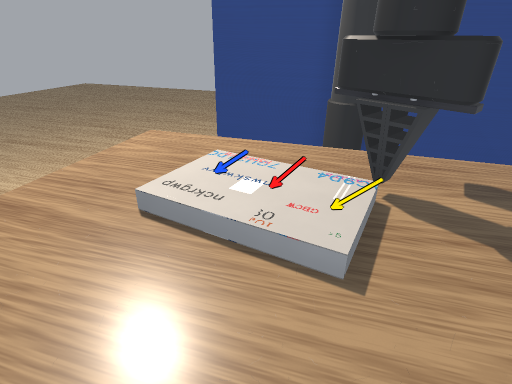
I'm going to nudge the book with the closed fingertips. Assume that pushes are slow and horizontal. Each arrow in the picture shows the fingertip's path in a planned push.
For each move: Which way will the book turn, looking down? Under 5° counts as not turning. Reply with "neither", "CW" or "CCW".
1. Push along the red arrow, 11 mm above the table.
neither
